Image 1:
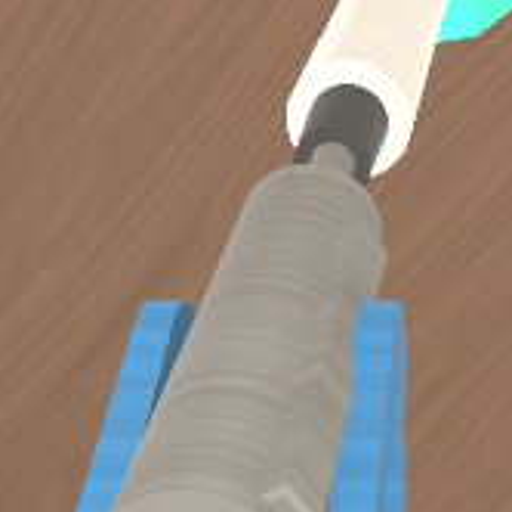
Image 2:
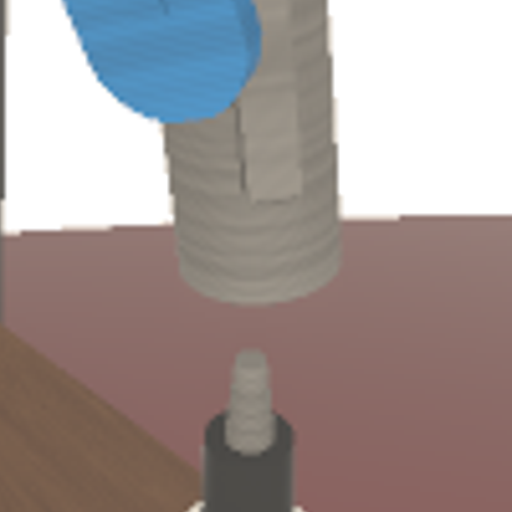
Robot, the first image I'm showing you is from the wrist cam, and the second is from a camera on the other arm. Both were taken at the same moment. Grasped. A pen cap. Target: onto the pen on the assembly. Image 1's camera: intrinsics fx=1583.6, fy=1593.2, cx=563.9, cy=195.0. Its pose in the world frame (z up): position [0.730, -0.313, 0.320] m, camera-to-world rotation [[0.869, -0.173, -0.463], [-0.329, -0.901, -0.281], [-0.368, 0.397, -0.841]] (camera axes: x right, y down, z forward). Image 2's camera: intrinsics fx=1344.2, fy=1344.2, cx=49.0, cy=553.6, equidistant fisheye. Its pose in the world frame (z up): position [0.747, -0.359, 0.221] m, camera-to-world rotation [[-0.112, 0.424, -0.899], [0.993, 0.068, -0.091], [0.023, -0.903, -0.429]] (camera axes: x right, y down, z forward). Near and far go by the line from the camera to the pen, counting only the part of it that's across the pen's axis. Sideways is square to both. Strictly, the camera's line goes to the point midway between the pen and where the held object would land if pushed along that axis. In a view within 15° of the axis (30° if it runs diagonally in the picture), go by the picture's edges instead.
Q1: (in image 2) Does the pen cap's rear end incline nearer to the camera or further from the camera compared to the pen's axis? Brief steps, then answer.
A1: Leading end at (260, 262)
10 mm back along its center line: (251, 161)
If it were straight, that would be at (261, 163)
The difference has a component of 2.8 px further from the camera
At about 5.96 px/mm, that's 2.8 / 5.96 = 0.5 mm
Its rear end leans asin(0.5 / 10) = 3° that way, so its leading end points nearer to the camera
=> further
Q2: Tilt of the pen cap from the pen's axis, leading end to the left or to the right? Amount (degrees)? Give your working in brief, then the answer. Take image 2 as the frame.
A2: Leading end at (260, 262)
10 mm back along its center line: (251, 161)
If it were straight, that would be at (261, 163)
The difference has a component of 9.8 px to the left
At about 12.03 px/mm, that's 9.8 / 12.03 = 0.8 mm
Its rear end leans asin(0.8 / 10) = 5° that way, so its leading end points to the right
=> 5° right
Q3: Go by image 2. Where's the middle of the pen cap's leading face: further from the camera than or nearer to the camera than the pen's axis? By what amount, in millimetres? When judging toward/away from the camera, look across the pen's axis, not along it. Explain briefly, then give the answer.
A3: Image 2: leading end at (260, 262), pen at (251, 359)
Image 1: leading end at (312, 225), pen at (320, 193)
Let g be the gap along the axis, d the offset away from image 2's camera, and s the offset to the right in image 2
s ≈ 0.7 mm
In image 2 it looks 8.6 mm out along the axis: 0.78 g + 0.62 d = 8.6
In image 1 it looks 0.5 mm across the axis (right is positive): -0.75 d - 0.66 s = 0.5
Solving: g = 12.0 mm, d = -1.3 mm
=> 1.3 mm nearer
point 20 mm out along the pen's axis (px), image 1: (291, 267)
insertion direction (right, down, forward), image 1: [0.00, -0.36, 0.93]
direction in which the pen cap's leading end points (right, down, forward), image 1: [0.02, -0.45, 0.89]
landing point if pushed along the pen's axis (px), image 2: (258, 368)
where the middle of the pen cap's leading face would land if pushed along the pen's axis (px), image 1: (328, 183)
